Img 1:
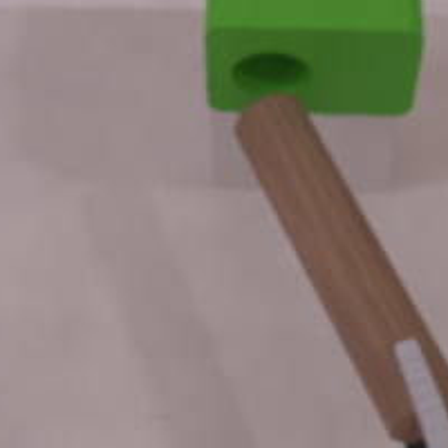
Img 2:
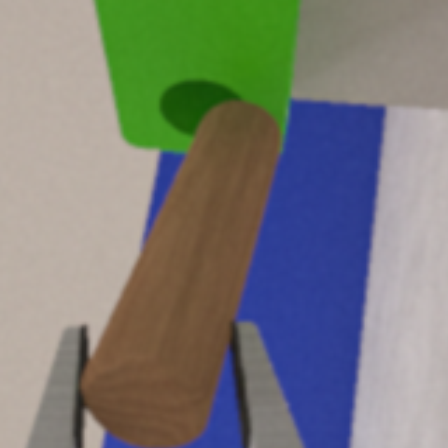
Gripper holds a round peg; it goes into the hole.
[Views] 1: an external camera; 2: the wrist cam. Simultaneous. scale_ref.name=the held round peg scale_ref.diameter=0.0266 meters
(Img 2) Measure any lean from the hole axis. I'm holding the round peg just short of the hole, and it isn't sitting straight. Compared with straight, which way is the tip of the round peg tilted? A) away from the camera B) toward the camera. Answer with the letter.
A
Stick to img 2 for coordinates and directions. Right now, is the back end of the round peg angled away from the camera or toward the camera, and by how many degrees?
Toward the camera, 25.2 degrees
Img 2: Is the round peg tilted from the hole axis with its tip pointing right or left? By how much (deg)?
right, 5.3 deg
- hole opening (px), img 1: (271, 75)
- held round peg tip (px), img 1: (265, 113)
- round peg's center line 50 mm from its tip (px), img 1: (326, 227)
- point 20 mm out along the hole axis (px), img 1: (270, 123)
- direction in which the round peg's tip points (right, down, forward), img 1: [-0.40, -0.68, 0.61]
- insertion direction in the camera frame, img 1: [0.04, -0.77, 0.64]
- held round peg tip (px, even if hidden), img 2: (240, 137)
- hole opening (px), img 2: (202, 110)
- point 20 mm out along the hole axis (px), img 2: (192, 160)
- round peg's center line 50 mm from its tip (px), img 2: (210, 218)
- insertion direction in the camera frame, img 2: [0.22, -0.87, 0.43]
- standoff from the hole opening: 7.9 mm
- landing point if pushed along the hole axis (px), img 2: (243, 118)
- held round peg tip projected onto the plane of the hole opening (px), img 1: (265, 94)
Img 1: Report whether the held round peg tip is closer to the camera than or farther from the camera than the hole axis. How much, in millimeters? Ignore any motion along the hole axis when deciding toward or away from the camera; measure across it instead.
farther, 13.3 mm
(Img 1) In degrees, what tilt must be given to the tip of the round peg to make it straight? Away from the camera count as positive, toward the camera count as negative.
-1.9°
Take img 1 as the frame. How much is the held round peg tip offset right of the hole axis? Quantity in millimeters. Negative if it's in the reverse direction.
-2.0
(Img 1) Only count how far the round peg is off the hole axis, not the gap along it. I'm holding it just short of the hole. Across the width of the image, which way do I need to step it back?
To the right.
